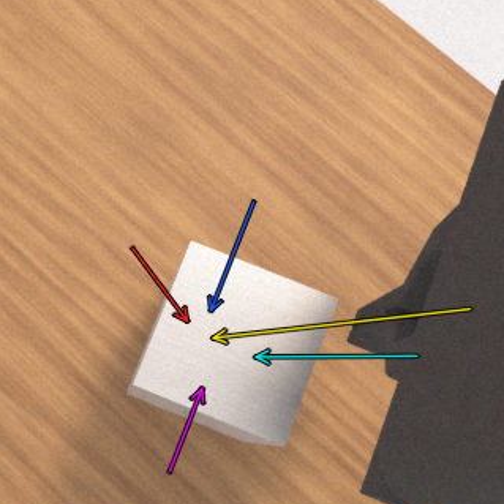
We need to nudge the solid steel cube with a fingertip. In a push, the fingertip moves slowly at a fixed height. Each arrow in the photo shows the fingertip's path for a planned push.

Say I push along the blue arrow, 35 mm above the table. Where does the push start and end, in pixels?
From [253, 201] to [210, 310]

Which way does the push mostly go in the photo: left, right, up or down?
down

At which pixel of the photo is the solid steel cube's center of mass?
[220, 351]

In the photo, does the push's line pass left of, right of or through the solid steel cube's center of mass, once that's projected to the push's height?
Left of it

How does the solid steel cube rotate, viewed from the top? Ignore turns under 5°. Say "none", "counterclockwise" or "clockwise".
counterclockwise
